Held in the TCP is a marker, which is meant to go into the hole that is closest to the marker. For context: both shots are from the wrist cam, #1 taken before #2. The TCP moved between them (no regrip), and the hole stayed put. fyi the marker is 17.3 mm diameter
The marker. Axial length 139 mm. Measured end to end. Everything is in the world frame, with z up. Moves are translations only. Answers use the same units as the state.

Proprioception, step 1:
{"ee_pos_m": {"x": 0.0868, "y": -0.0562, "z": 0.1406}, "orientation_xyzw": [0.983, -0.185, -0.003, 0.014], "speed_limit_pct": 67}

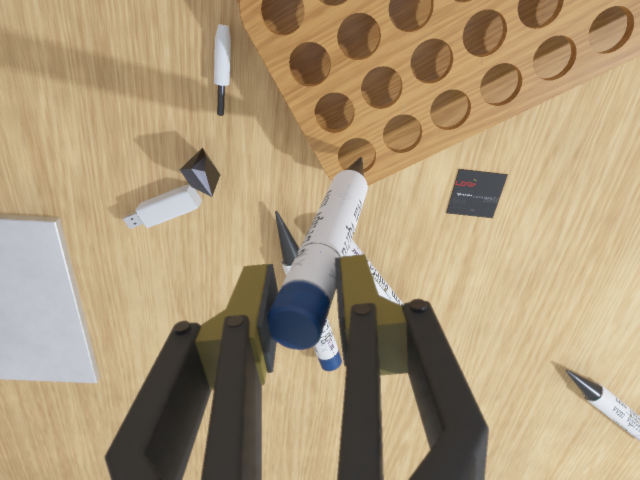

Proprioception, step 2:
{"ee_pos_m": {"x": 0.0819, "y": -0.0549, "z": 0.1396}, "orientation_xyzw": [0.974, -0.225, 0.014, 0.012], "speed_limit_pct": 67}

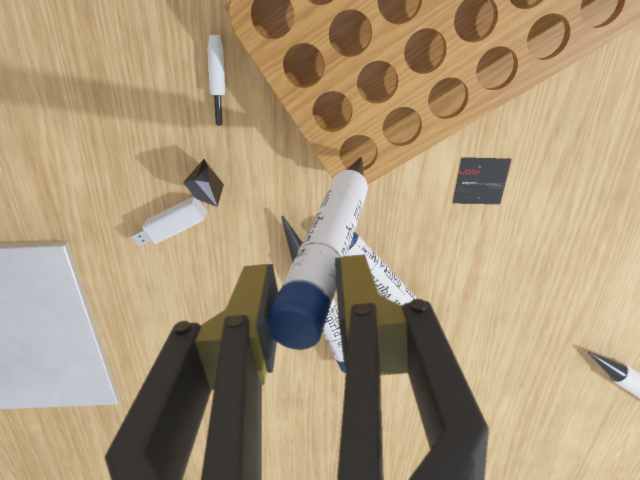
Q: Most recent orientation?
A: [0.974, -0.225, 0.014, 0.012]
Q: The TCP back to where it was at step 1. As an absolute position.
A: {"x": 0.0868, "y": -0.0562, "z": 0.1406}
